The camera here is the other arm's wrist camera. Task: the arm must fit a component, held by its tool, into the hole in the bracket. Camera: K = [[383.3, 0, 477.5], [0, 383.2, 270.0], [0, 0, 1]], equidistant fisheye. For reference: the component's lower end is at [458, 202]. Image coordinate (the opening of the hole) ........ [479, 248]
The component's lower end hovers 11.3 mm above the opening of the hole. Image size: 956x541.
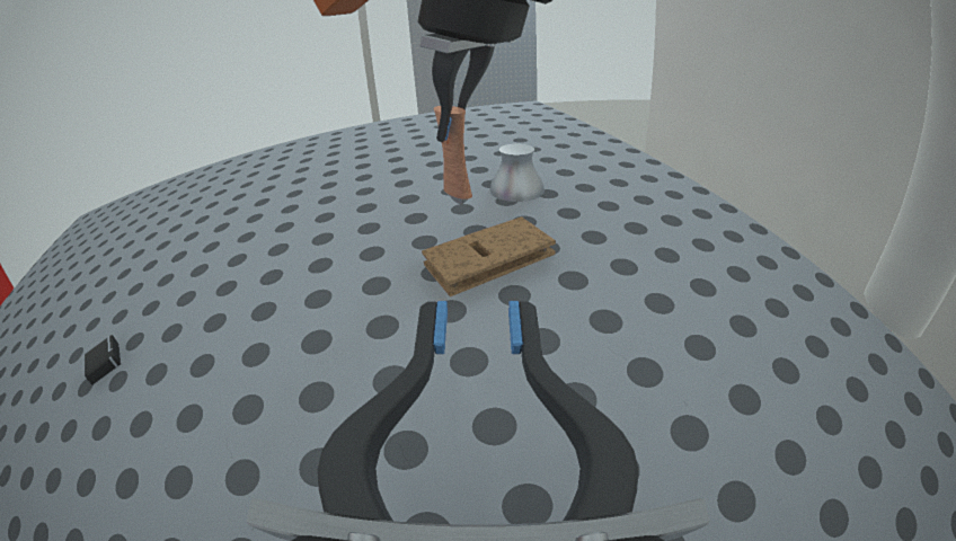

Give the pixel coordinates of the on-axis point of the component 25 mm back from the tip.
[455, 168]
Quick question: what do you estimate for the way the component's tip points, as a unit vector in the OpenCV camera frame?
[0.07, 0.77, 0.63]
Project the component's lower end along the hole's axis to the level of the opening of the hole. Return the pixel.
[460, 217]
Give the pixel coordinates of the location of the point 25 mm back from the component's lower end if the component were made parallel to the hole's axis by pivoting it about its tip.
[455, 168]
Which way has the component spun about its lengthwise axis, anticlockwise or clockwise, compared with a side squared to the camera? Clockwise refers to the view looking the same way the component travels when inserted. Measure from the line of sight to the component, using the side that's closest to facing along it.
Anticlockwise
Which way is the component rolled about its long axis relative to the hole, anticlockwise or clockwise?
Anticlockwise
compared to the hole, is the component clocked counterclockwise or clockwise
counterclockwise
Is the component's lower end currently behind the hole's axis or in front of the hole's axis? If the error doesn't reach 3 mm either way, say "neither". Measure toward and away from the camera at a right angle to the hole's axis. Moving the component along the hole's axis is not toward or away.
Behind
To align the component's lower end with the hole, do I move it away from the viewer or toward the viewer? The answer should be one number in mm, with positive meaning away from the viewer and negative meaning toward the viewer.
-42
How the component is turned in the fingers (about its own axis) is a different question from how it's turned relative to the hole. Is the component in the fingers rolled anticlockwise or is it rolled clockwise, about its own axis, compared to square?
Clockwise
